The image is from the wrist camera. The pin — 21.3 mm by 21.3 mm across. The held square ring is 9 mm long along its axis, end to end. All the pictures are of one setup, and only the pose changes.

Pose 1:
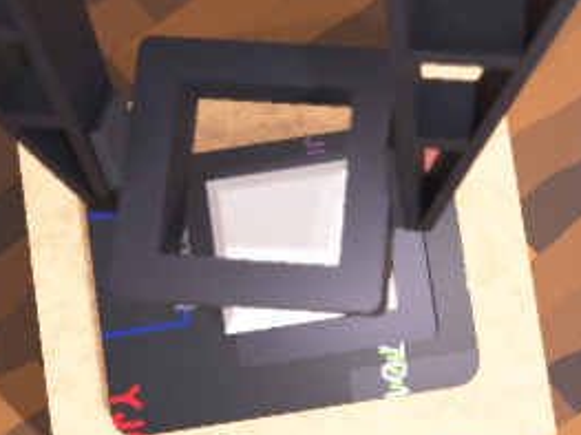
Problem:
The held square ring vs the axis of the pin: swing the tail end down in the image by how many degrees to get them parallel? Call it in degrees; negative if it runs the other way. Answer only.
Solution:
5
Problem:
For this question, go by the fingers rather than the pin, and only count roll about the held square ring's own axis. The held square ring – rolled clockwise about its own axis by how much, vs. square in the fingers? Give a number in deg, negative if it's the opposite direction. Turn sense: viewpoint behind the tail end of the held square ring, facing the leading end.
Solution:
0
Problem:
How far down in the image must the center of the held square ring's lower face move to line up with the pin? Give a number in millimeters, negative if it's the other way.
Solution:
7.7

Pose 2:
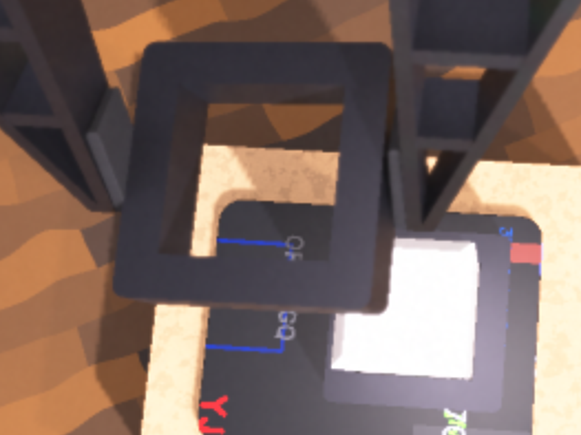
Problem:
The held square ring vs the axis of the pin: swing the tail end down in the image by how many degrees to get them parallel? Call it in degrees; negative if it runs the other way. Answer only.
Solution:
1
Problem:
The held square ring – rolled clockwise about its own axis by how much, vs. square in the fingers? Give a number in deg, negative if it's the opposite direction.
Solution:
0
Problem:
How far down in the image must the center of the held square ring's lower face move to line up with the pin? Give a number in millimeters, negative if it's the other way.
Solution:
13.3
